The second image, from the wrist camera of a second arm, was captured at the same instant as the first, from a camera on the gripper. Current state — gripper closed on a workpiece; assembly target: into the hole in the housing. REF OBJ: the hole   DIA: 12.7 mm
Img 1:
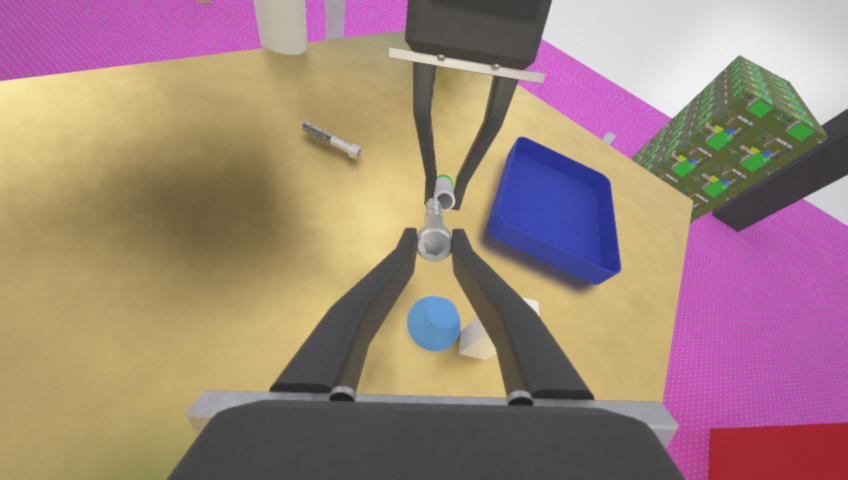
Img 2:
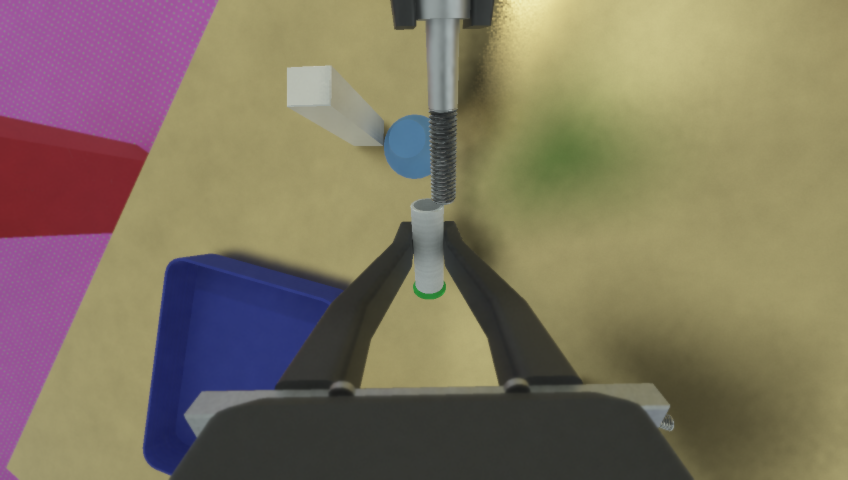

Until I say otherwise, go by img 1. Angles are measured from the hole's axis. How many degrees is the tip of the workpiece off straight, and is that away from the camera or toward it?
2.7°, away from the camera
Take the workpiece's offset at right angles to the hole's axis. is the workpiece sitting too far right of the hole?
no
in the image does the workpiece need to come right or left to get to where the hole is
right
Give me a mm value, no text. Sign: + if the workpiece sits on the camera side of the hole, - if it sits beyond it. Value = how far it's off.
-2.8
